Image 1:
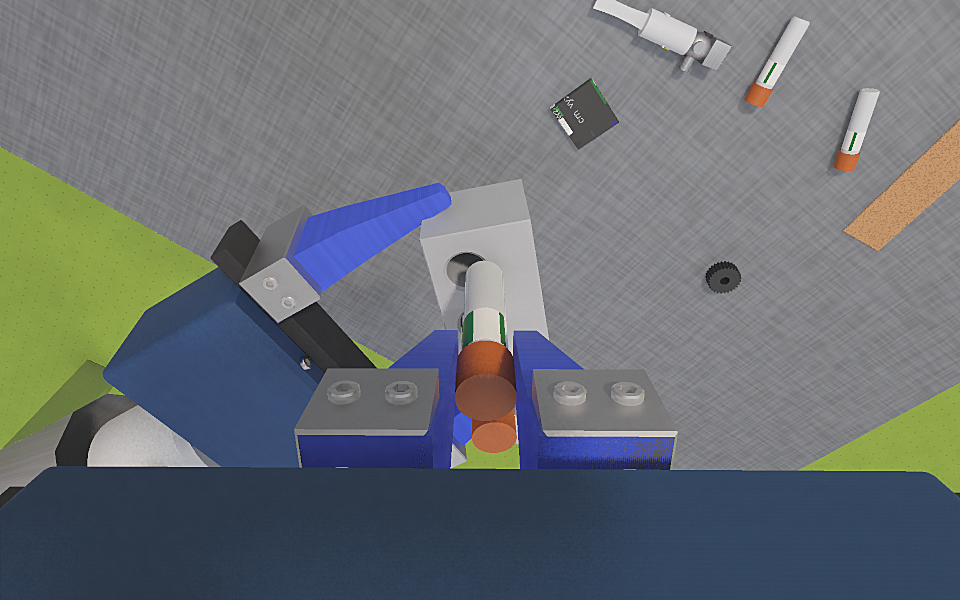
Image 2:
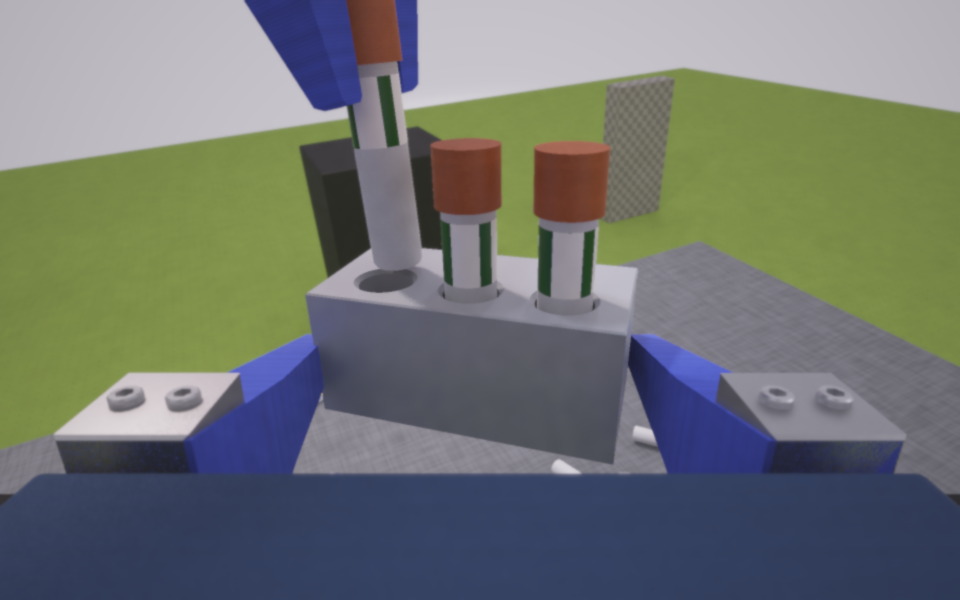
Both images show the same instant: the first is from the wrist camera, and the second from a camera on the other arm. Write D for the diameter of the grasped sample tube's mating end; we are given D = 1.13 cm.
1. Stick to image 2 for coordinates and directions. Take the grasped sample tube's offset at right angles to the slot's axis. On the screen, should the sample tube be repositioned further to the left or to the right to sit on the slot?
It should be repositioned further to the left.

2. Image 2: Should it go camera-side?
Yes.

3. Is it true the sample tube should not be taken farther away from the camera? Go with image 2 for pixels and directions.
Yes

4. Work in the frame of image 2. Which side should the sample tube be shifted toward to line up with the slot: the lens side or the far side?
the lens side

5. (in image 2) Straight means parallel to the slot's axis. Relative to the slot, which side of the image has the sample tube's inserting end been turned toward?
Right
